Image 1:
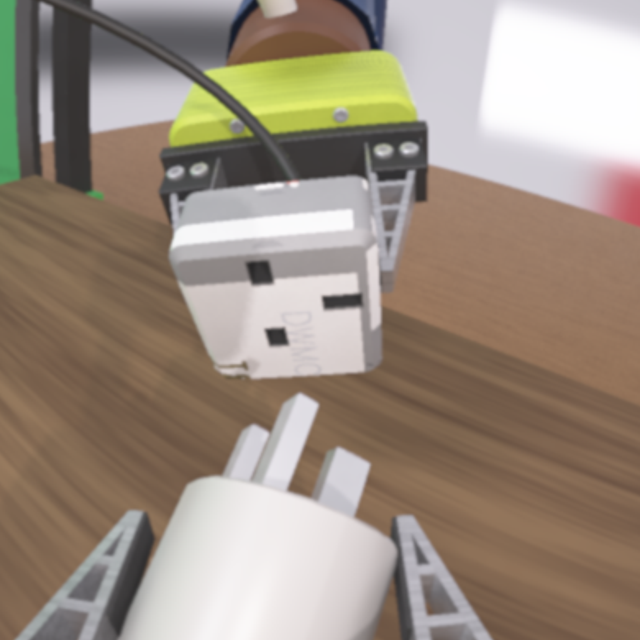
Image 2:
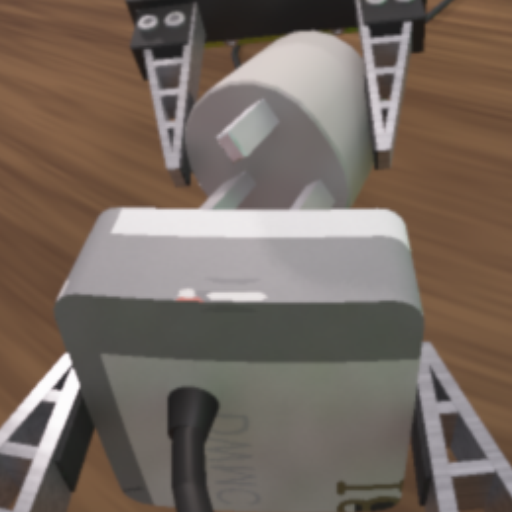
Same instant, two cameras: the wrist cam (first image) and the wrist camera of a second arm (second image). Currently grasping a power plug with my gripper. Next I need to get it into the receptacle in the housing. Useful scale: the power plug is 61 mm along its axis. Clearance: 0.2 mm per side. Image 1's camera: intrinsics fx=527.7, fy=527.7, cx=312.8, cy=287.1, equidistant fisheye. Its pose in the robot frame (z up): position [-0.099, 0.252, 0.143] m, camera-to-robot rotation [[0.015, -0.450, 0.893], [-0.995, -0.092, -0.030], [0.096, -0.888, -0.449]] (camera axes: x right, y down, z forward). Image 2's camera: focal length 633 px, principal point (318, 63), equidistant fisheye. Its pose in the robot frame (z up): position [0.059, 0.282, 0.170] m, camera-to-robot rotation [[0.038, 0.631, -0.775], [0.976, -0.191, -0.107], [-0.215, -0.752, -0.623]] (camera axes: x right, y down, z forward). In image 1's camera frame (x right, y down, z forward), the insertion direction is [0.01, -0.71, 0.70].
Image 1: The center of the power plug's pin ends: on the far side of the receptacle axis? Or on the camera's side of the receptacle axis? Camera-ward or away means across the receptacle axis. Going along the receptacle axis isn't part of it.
Far side

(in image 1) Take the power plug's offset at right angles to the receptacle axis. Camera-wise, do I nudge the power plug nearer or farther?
nearer

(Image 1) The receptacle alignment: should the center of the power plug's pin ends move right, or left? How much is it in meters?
Left, 0.002 m

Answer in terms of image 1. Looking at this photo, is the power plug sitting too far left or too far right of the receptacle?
It's sitting too far right.

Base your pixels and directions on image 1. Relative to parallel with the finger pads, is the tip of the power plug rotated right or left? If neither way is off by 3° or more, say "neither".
Right

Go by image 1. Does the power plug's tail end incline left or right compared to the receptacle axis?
Left

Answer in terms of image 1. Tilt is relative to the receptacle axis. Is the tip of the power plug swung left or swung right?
It's swung right.

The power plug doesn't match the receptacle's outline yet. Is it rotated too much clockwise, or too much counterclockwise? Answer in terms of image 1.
It's rotated too much clockwise.

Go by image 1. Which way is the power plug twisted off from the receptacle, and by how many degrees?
Clockwise, 36°

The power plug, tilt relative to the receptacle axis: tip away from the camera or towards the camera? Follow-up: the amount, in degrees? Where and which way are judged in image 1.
Towards, 4°

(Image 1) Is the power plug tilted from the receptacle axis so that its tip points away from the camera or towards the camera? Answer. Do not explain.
Towards
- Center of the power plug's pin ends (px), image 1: (318, 439)
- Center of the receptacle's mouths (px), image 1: (309, 304)
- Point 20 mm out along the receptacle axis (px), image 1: (308, 376)
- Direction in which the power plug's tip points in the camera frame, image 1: [0.32, -0.73, 0.61]
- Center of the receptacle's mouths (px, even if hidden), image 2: (213, 299)
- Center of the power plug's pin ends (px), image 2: (229, 209)
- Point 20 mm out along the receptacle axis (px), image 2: (228, 229)
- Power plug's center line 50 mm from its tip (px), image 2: (308, 118)
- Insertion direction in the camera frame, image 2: [0.00, 0.35, -0.94]
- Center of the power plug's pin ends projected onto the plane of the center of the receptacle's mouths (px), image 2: (206, 316)
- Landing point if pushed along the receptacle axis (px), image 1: (318, 315)
